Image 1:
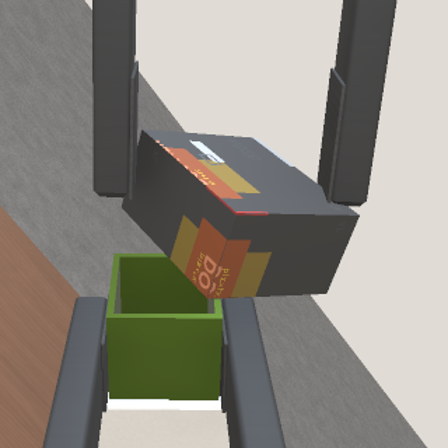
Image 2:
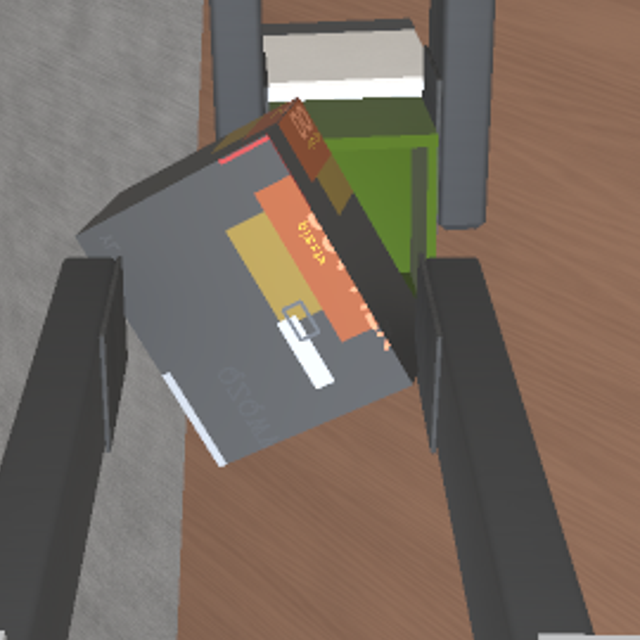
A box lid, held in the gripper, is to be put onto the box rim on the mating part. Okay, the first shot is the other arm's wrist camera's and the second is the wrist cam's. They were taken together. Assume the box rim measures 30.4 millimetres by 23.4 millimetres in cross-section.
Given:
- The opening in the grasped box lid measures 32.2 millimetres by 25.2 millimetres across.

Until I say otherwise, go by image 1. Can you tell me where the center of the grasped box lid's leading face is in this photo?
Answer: (220, 250)

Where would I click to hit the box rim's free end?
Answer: (164, 283)

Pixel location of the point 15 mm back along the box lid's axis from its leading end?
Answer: (242, 185)

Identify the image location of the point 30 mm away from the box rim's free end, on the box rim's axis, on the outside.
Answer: (164, 148)

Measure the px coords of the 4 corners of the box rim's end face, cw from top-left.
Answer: (113, 253), (215, 253), (222, 318), (106, 317)

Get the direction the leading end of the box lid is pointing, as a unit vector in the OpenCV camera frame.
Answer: [-0.25, 0.82, 0.51]

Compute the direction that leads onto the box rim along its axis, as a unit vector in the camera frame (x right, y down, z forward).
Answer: [0.01, 0.86, 0.51]

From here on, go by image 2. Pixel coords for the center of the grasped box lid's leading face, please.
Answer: (274, 259)

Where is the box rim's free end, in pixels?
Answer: (354, 239)

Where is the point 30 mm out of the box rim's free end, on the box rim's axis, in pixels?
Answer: (374, 325)

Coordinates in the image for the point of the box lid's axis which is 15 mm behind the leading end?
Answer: (248, 300)

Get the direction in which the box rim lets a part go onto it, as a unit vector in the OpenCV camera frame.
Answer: [0.00, -0.40, 0.91]

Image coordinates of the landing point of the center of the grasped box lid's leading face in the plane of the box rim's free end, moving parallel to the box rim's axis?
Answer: (272, 238)

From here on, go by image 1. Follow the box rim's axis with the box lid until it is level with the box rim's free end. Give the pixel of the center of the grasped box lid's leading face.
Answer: (219, 285)

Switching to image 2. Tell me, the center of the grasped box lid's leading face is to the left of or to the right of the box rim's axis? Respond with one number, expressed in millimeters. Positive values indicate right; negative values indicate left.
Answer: -11.6

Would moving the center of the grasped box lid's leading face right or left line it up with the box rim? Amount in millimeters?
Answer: Right, 11.6 mm

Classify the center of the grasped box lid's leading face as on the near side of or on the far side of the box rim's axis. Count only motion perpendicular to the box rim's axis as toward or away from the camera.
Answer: Near side

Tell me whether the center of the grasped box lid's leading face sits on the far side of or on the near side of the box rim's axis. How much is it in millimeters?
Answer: Near side, 2.2 mm

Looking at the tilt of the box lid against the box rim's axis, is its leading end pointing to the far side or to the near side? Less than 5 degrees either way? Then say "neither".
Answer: neither

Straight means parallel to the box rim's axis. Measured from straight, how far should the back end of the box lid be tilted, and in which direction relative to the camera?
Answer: 3°, away from the camera

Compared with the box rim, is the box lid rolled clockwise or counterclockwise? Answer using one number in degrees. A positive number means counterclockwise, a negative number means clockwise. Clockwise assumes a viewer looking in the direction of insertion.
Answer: +29

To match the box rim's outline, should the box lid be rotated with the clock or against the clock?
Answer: with

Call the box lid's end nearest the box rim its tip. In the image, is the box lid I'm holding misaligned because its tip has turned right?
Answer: Yes

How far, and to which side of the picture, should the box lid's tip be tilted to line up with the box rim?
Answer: 15° to the left

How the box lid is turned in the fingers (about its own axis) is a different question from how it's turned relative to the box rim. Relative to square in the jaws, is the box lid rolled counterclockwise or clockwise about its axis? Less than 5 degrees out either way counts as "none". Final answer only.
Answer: Counterclockwise

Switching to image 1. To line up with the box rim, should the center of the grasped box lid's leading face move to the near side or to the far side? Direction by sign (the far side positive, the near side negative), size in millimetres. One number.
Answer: +0.2

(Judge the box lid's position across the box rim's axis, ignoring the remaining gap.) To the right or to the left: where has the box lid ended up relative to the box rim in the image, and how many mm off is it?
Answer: To the right, 11.8 mm
